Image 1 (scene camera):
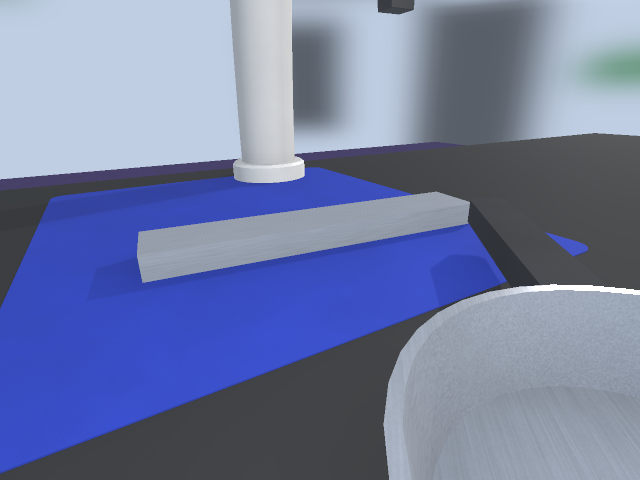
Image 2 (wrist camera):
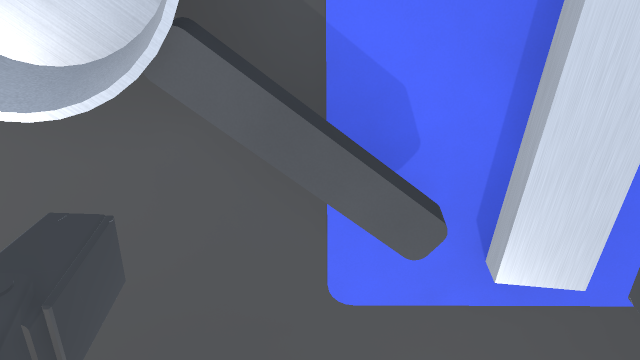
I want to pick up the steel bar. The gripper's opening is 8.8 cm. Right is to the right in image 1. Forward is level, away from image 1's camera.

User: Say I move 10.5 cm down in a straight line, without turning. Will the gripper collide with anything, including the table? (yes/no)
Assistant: yes
